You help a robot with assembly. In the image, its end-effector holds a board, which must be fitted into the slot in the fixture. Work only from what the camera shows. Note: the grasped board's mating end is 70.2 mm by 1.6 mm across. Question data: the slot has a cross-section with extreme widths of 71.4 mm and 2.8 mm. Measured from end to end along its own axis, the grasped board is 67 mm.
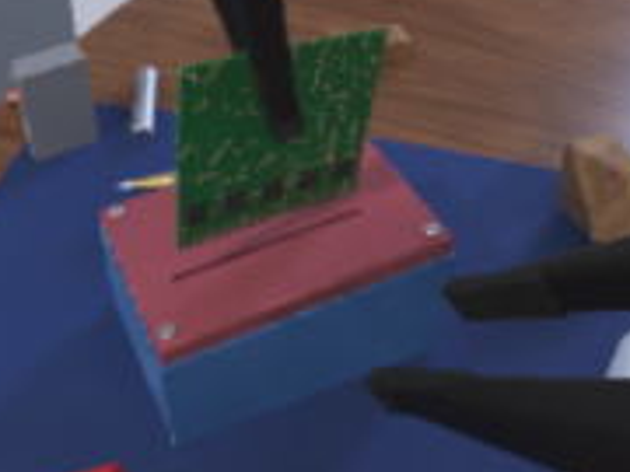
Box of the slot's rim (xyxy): [171, 208, 361, 282]
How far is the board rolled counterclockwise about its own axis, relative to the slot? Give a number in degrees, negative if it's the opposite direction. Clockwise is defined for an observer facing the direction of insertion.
7.7
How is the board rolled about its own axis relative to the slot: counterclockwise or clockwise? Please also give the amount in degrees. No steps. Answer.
7.7° counterclockwise
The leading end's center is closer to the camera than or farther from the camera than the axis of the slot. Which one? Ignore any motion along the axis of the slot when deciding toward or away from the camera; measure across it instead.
Farther
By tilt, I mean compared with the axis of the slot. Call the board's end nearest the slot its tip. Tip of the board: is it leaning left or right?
Left.
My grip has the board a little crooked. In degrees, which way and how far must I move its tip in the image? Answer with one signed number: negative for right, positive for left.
-9.5°
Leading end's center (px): [269, 219]
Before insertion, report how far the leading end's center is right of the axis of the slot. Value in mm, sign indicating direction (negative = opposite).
1.2
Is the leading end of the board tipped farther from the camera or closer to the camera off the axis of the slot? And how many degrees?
2.9° closer
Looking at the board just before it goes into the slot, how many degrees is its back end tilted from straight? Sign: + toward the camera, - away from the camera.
-2.9°
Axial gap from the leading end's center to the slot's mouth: 8.6 mm
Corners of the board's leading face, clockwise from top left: [179, 248], [348, 192], [351, 195], [181, 251]
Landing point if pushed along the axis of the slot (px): [271, 237]
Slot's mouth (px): [268, 243]
